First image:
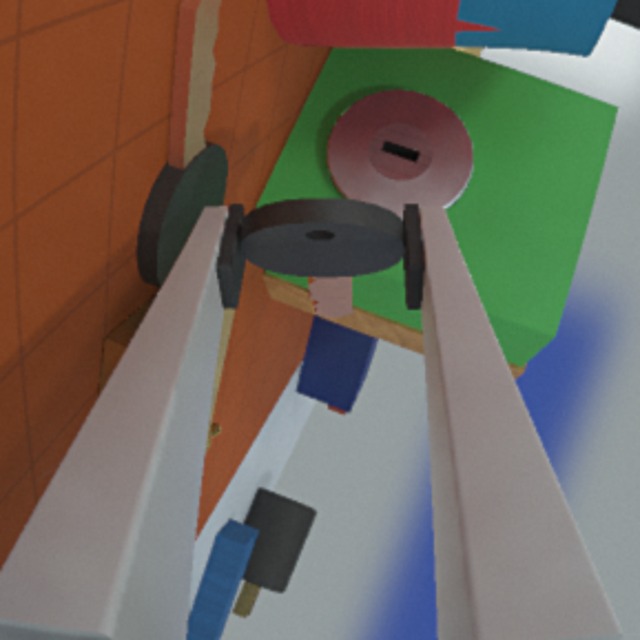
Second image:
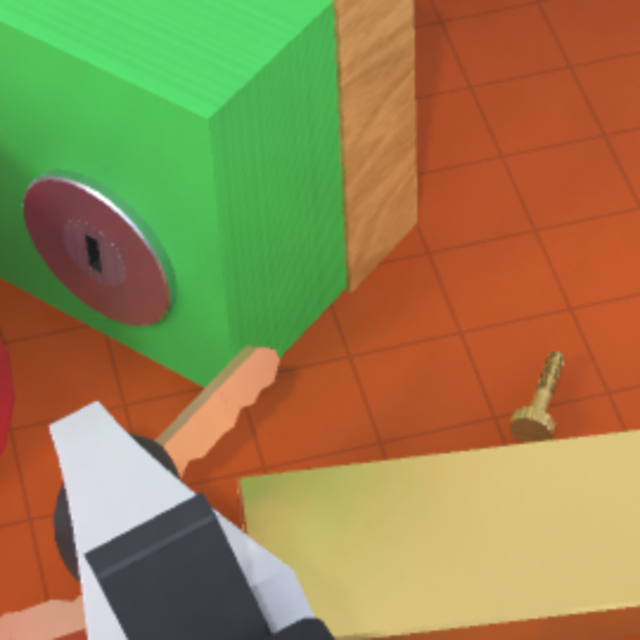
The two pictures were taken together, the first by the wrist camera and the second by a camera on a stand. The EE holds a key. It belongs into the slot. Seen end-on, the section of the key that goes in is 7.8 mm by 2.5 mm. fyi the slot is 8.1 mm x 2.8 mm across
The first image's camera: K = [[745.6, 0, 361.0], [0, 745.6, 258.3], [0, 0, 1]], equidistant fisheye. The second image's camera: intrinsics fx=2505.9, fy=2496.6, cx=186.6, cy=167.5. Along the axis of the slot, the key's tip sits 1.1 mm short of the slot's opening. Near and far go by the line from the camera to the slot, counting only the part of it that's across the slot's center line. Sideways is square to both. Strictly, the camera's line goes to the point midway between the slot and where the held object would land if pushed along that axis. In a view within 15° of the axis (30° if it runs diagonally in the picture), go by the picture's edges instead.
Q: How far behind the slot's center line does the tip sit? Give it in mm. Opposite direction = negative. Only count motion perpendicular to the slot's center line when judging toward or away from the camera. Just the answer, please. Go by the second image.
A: -20
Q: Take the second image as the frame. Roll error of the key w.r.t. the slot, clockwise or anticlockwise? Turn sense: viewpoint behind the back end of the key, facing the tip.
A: Anticlockwise
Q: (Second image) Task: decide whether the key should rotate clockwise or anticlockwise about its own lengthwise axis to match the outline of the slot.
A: Clockwise
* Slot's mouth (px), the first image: (400, 151)
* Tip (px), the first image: (332, 311)
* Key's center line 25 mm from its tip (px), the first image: (327, 271)
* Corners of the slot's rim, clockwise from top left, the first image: (385, 139), (420, 152), (416, 163), (380, 150)
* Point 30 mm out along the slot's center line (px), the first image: (408, 74)
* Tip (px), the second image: (271, 353)
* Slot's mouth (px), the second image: (93, 253)
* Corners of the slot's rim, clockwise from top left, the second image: (84, 233), (97, 240), (102, 273), (89, 266)
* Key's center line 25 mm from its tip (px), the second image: (176, 454)
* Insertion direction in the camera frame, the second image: [0.61, -0.59, 0.53]
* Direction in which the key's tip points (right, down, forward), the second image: [0.61, -0.59, 0.53]
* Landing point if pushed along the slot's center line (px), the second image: (275, 349)
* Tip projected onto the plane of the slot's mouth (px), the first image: (333, 312)
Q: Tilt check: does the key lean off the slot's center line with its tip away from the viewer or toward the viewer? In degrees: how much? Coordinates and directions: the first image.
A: 0°
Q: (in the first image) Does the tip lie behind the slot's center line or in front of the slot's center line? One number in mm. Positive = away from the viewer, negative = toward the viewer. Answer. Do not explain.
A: -36
